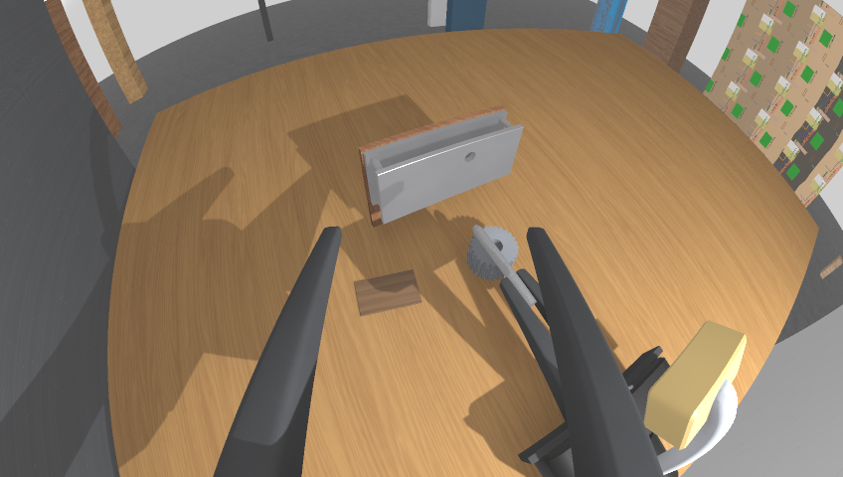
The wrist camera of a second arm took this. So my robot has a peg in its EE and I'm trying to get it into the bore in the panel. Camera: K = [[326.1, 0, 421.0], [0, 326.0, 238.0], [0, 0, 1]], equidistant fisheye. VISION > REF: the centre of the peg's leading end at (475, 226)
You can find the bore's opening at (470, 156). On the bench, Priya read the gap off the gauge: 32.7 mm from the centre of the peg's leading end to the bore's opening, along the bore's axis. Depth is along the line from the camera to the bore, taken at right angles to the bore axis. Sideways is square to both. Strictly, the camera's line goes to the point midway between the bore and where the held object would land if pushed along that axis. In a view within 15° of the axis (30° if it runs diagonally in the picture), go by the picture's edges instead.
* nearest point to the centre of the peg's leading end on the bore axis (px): (495, 185)
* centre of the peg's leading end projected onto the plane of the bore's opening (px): (453, 198)
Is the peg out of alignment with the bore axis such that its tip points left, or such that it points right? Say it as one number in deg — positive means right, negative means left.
0
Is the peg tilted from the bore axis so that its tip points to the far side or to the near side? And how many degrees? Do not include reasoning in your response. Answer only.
0°
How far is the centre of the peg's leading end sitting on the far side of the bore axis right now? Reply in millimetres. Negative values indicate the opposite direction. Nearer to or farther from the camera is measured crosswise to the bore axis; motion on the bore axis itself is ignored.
32
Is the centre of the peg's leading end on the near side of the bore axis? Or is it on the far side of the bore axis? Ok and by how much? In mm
32 mm to the far side
